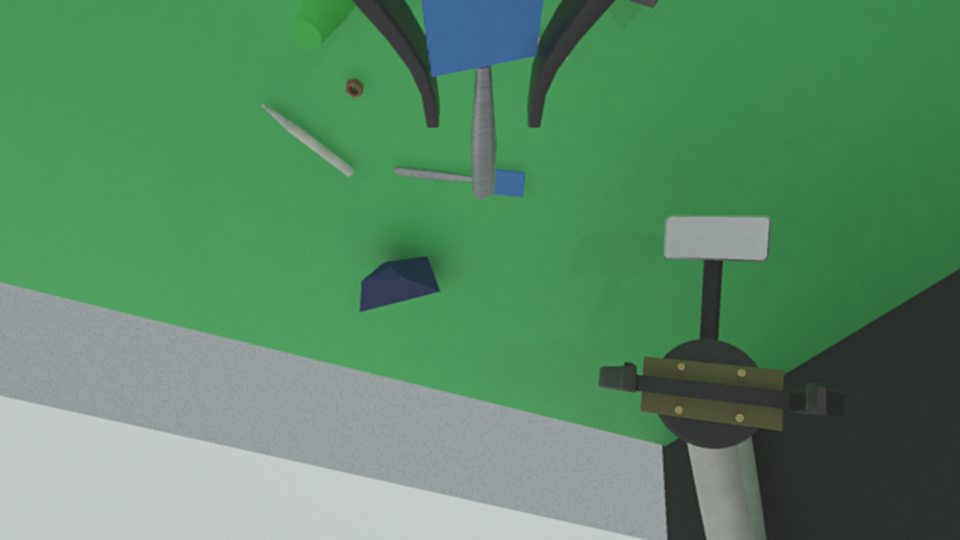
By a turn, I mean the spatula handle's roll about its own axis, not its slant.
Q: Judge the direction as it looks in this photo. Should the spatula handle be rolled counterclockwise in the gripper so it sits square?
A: no
